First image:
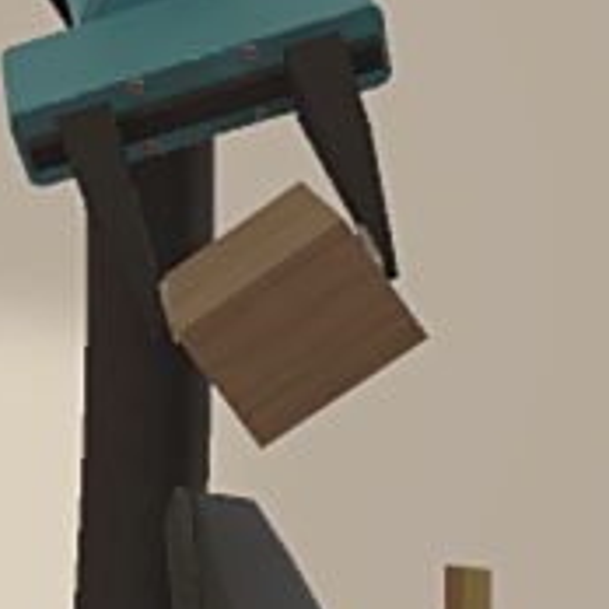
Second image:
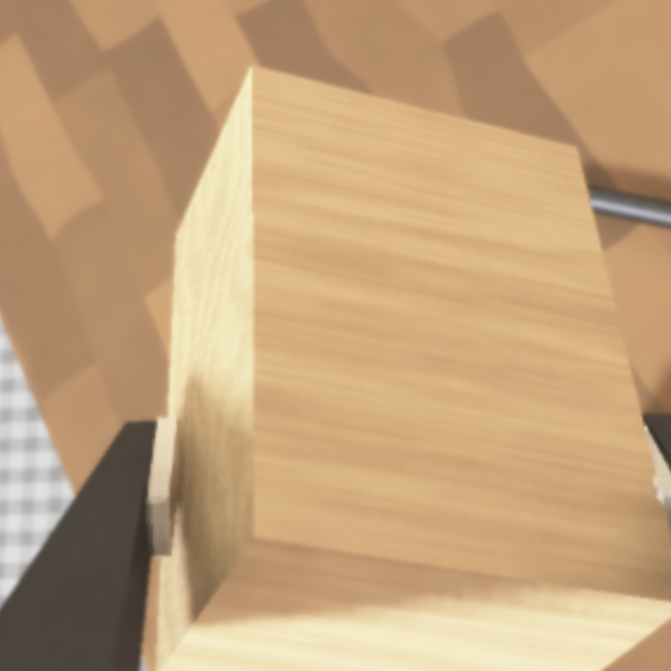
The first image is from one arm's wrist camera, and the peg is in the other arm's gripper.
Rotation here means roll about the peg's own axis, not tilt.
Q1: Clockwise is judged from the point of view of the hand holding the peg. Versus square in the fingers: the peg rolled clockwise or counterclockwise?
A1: Clockwise
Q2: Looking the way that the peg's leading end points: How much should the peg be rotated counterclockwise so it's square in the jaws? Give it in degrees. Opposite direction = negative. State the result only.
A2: 20
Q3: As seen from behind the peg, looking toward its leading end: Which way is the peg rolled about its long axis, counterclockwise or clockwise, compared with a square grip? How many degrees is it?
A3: 20° clockwise
